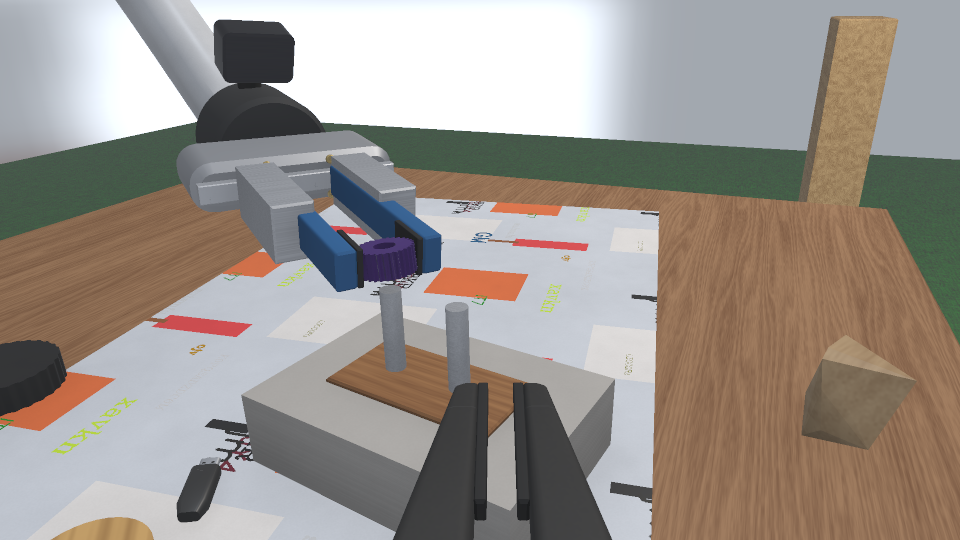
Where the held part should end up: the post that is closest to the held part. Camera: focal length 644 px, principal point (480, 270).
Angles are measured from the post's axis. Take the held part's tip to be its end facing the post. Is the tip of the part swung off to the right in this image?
Yes.
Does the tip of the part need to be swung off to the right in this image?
No.
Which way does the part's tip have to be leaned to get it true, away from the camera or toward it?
Away
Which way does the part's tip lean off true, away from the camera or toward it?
Toward
